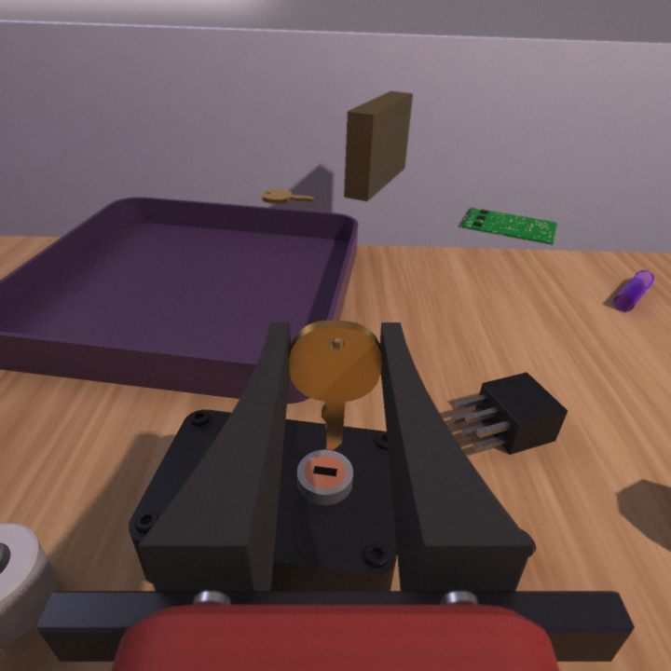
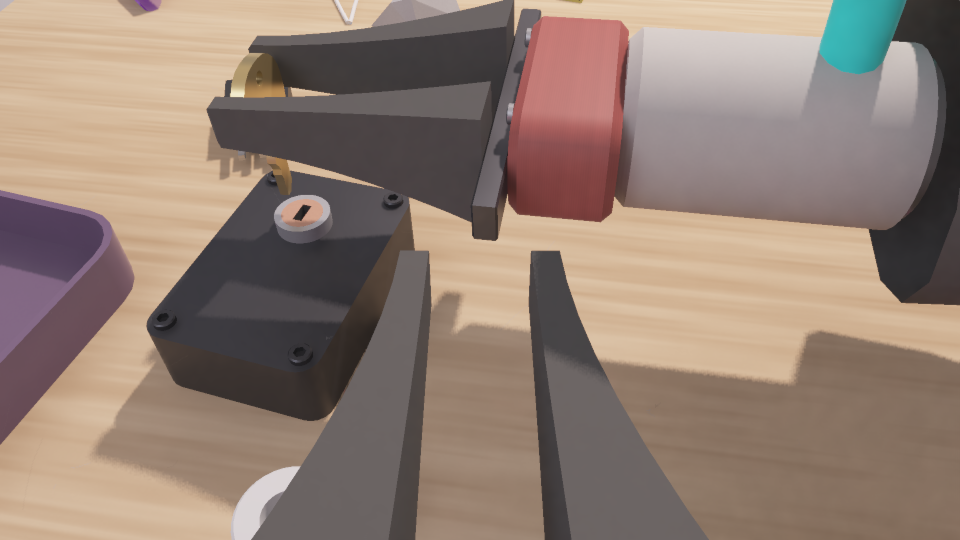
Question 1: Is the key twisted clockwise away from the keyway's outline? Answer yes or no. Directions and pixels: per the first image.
No

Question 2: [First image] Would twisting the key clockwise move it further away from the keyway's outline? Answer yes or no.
No

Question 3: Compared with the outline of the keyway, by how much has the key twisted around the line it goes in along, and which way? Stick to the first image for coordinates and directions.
Anticlockwise, 8°.

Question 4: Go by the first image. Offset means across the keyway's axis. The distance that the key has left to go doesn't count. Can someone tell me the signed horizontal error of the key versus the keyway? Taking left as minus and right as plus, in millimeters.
+1 mm

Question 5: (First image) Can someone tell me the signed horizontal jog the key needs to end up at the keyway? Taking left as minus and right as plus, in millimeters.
-1 mm

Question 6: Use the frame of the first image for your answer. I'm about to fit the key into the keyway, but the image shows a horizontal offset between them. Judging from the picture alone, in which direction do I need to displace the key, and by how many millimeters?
Left, 1 mm.

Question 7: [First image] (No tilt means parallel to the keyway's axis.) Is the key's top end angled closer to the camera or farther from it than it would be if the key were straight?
It's angled farther from the camera.

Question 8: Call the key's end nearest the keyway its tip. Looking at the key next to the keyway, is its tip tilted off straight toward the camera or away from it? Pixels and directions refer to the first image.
Its tip is tilted off toward the camera.

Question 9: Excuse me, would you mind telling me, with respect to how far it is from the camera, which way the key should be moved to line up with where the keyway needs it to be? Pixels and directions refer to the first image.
Nearer the camera

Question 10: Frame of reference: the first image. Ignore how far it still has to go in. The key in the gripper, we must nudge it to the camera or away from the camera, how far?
To the camera, 4 mm.

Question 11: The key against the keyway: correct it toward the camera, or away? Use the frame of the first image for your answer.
toward the camera
